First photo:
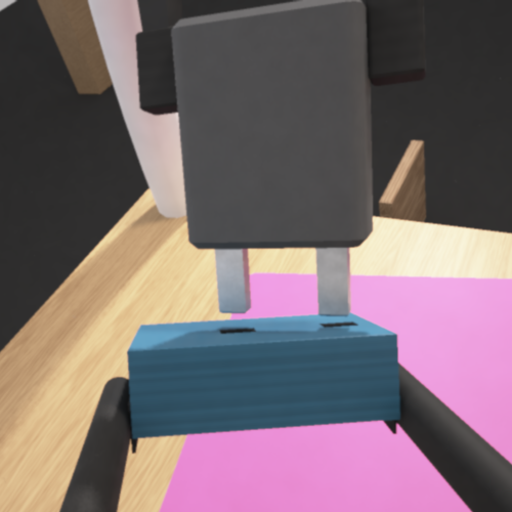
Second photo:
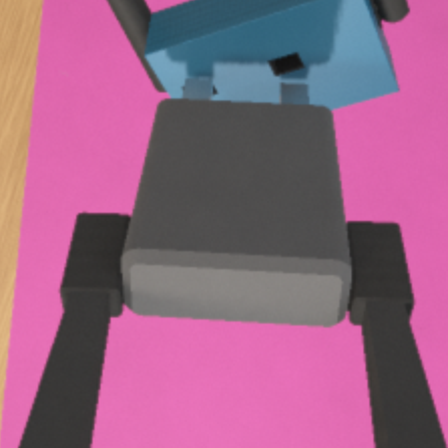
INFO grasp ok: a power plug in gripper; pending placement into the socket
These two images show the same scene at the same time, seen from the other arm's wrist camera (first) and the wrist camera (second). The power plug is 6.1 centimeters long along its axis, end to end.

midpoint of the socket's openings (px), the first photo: [288, 327]
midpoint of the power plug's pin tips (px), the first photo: [283, 313]
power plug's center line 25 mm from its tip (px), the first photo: [277, 196]
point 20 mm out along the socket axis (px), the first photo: [284, 234]
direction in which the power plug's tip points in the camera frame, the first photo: [0.07, 0.98, 0.20]
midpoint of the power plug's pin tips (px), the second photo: [246, 87]
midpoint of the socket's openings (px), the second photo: [242, 77]
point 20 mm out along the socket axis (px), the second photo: [241, 138]
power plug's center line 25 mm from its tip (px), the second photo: [242, 155]
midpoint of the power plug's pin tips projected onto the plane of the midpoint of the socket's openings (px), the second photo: [246, 78]
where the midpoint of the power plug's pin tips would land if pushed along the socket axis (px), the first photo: [284, 327]

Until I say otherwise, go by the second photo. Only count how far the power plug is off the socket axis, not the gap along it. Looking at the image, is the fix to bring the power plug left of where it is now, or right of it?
The fix is to bring it left.

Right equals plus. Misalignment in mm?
1 mm

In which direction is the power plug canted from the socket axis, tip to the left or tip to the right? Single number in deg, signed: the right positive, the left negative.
1

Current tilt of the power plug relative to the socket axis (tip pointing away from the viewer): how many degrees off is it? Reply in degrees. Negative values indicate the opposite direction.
8

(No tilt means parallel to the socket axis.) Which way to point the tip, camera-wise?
Toward the camera.

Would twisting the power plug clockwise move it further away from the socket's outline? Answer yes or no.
Yes

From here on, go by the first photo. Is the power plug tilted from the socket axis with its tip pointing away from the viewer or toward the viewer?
away

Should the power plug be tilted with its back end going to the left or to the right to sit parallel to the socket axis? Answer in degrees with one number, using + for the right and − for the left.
0

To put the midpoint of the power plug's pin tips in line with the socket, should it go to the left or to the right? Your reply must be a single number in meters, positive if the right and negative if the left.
0.001
